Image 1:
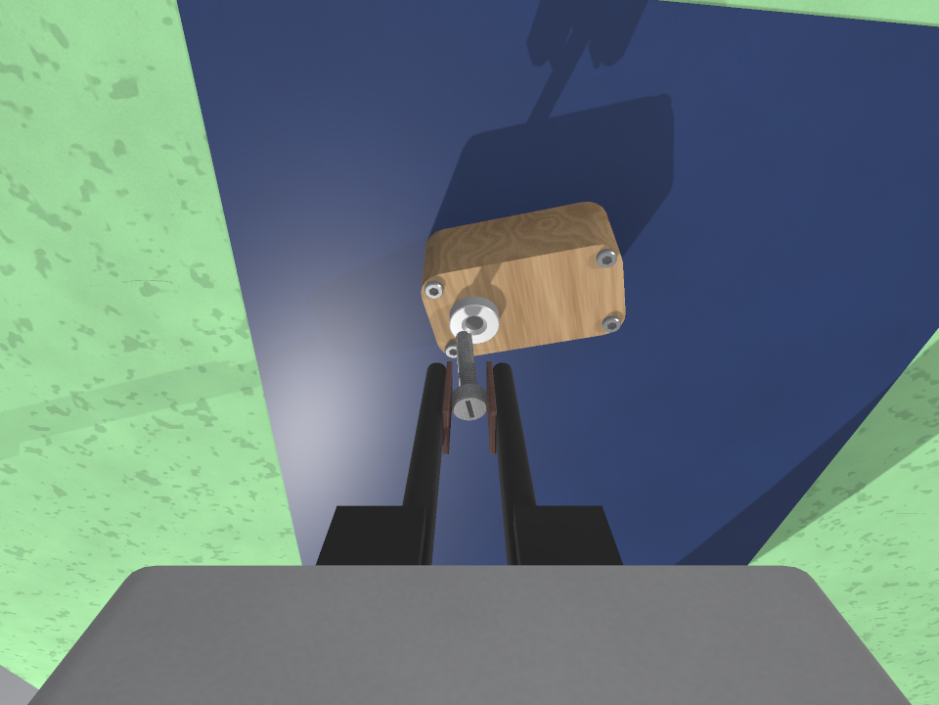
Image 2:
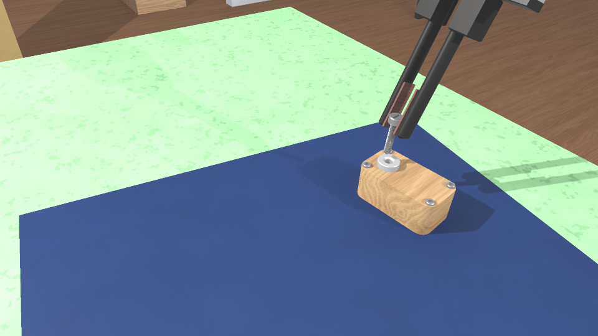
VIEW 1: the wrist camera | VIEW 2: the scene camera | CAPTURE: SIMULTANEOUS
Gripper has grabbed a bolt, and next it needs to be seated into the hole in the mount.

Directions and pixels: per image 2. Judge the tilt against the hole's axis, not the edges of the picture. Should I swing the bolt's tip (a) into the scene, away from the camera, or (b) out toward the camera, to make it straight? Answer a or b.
b
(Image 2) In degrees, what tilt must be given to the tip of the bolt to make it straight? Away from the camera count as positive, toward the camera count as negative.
-2°
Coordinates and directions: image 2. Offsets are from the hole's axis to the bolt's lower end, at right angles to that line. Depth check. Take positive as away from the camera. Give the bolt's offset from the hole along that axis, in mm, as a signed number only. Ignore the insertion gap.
+2.2
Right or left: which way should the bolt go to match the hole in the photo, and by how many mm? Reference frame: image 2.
Right, 3.1 mm
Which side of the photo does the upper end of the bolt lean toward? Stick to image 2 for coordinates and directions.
The right.
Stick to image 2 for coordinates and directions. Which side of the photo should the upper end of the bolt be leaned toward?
The left.
